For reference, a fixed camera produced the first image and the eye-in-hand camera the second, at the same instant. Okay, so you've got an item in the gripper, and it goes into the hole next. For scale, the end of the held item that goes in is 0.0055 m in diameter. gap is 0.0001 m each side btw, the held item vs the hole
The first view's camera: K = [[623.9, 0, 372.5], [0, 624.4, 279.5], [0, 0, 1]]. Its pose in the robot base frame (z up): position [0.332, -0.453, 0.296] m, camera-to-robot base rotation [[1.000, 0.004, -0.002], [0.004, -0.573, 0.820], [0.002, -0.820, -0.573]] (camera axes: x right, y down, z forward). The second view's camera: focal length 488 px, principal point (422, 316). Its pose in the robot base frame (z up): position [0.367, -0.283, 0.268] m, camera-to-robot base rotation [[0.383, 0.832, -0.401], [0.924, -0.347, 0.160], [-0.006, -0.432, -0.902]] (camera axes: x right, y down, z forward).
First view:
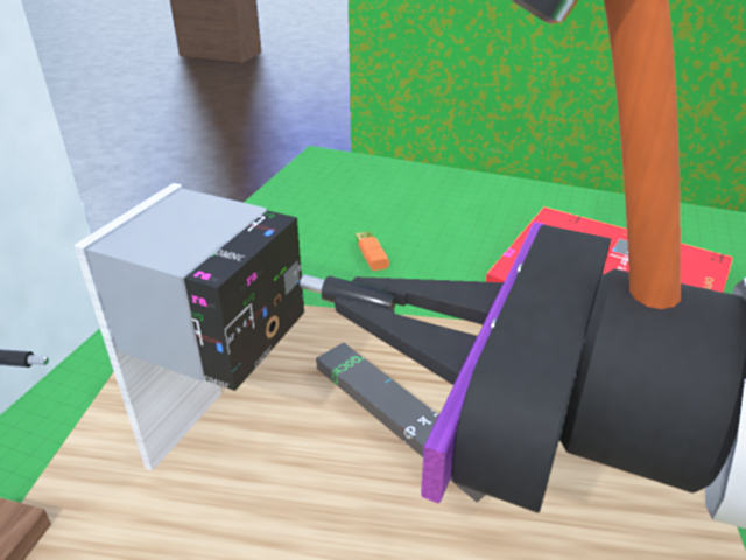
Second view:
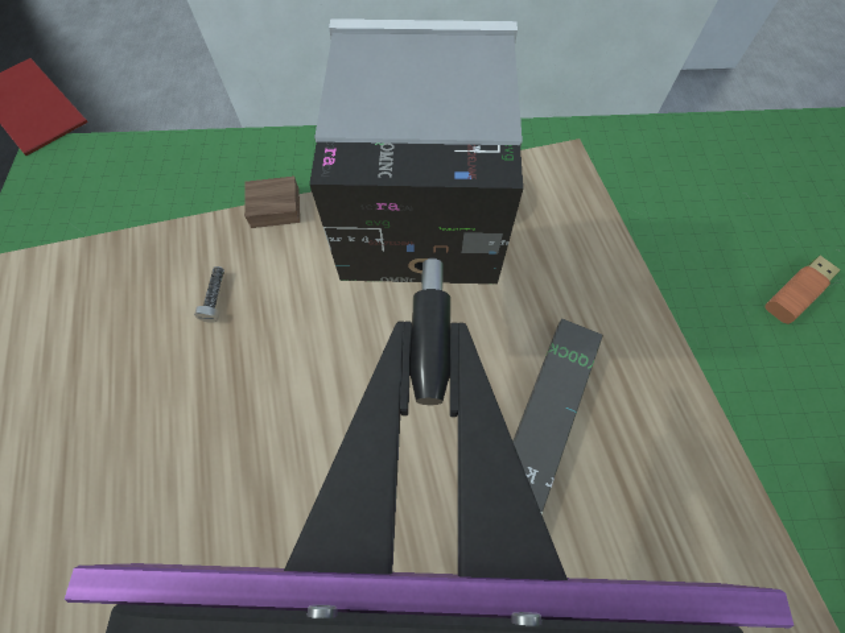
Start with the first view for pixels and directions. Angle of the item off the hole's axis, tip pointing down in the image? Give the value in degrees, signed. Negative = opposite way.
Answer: 0.0
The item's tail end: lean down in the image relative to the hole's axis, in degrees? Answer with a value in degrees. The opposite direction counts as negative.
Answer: 0.0
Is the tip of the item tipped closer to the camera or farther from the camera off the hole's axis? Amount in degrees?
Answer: 0.0°
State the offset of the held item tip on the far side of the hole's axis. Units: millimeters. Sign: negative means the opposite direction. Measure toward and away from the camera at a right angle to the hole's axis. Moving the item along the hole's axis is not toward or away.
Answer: -15
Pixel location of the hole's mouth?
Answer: (272, 326)
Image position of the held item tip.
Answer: (301, 281)
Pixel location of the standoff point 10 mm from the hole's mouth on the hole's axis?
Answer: (293, 333)
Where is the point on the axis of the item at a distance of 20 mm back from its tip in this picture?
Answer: (348, 293)
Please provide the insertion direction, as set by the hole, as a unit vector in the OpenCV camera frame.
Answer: [-0.91, -0.24, 0.34]
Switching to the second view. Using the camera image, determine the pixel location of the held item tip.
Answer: (432, 261)
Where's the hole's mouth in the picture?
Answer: (422, 265)
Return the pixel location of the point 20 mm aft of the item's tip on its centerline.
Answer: (431, 329)
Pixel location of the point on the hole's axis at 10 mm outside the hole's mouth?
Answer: (422, 292)
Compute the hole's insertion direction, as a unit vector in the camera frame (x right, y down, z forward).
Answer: [0.03, -0.90, 0.43]
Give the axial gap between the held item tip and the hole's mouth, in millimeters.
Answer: 14
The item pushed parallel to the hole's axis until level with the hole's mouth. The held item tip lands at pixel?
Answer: (433, 218)
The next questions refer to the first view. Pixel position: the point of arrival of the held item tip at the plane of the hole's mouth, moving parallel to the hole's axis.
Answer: (270, 272)
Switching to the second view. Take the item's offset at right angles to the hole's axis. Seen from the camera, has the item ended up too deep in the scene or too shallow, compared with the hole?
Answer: Too shallow
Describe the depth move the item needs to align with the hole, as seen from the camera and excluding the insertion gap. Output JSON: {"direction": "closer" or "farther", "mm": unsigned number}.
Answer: {"direction": "farther", "mm": 25}
